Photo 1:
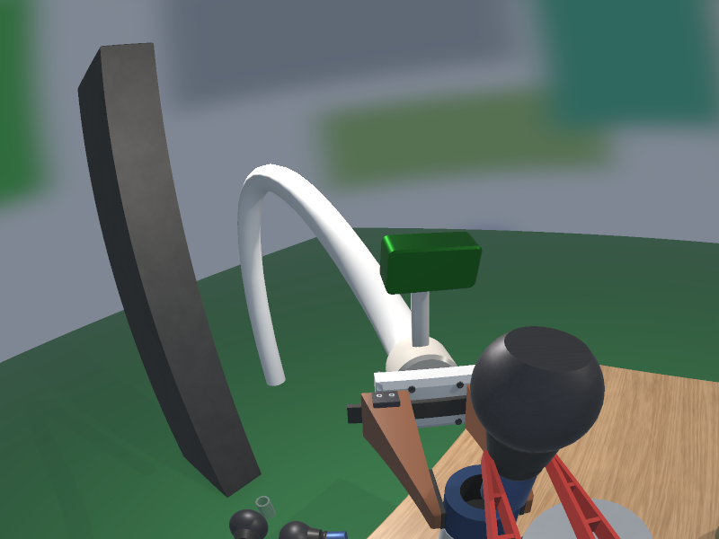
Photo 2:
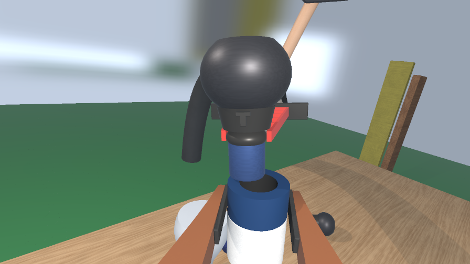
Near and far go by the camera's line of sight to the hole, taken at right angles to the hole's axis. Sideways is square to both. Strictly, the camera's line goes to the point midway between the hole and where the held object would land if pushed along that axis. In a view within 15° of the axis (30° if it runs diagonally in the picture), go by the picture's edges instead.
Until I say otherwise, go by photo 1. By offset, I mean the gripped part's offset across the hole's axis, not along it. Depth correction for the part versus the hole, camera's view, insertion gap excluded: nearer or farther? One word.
farther
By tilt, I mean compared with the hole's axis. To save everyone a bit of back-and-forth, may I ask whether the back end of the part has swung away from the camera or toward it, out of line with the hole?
Toward
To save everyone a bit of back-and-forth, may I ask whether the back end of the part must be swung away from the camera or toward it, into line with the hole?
Away
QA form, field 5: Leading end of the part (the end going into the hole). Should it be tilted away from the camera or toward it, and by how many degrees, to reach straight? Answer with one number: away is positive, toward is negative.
-2°
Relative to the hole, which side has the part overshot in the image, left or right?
Right
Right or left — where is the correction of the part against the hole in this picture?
Left
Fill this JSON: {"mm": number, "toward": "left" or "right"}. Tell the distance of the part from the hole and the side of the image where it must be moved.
{"mm": 8.8, "toward": "left"}
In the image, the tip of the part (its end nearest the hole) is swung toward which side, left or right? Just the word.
left
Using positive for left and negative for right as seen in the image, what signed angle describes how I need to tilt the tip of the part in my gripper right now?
-4°
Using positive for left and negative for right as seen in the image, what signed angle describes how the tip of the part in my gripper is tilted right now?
4°
